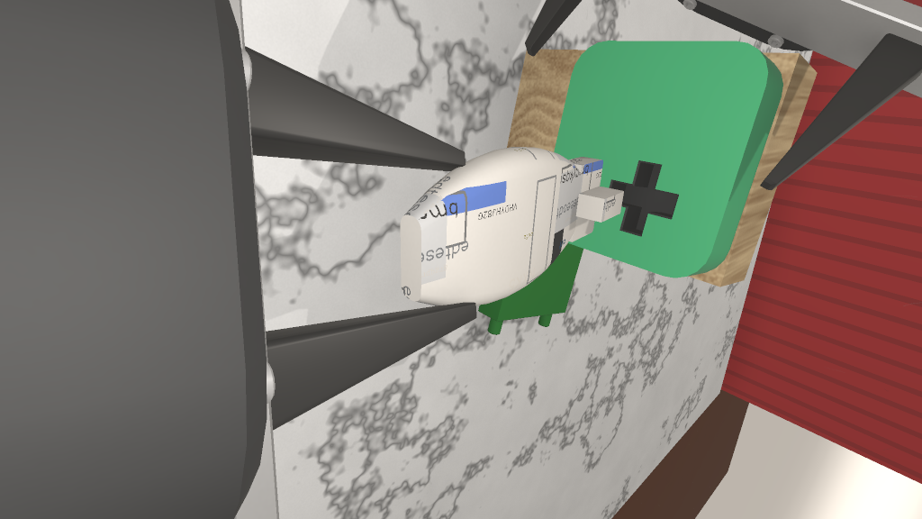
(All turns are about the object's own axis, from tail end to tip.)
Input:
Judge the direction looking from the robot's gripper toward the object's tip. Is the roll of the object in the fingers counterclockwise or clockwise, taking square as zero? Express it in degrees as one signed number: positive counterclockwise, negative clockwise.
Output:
-20

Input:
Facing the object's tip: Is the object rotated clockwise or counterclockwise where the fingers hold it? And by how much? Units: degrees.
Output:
counterclockwise, 20 deg
